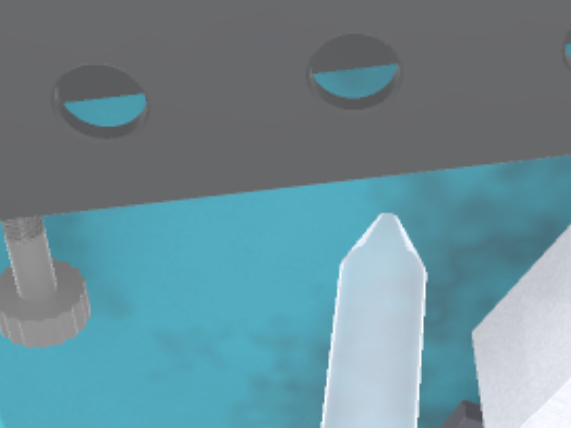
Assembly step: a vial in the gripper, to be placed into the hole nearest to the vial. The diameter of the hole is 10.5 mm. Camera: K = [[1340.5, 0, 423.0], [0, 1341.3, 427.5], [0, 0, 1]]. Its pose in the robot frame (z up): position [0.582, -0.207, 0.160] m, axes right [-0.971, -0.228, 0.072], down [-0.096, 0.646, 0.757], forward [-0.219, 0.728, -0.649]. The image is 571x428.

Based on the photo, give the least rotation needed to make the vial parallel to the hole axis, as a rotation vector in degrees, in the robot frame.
[4, -6, 0]

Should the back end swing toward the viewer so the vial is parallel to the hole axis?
yes

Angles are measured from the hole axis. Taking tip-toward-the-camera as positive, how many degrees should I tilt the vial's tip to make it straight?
-2 degrees

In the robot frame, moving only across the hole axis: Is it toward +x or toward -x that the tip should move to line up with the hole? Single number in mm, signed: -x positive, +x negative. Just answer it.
-3.0

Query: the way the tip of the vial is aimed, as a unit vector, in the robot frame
[-0.10, -0.07, -0.99]

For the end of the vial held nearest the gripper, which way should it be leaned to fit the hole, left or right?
right

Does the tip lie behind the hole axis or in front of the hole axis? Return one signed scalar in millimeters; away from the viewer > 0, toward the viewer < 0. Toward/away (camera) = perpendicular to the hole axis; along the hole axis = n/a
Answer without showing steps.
2.4

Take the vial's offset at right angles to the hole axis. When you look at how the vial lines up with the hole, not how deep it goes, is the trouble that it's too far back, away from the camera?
Yes

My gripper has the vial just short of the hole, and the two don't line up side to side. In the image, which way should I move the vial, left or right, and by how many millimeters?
Left, 2.5 mm

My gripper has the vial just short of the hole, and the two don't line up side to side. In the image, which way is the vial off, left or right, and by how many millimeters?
Right, 2.5 mm

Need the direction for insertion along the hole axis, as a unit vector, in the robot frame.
[0.00, 0.00, -1.00]

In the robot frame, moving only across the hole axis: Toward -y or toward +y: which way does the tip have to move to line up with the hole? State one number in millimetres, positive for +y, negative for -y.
-1.7
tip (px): (388, 220)
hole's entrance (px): (354, 75)
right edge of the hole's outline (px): (399, 72)
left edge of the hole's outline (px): (310, 78)
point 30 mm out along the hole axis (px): (366, 247)
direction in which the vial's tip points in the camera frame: [0.05, -0.79, 0.62]
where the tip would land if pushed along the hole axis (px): (377, 91)
